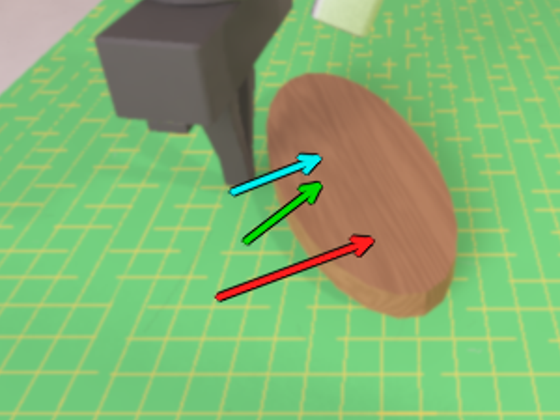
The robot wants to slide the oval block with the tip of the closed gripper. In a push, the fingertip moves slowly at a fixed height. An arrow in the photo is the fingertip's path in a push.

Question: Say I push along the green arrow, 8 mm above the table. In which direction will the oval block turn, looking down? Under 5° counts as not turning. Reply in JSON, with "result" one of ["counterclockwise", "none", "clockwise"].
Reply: {"result": "none"}
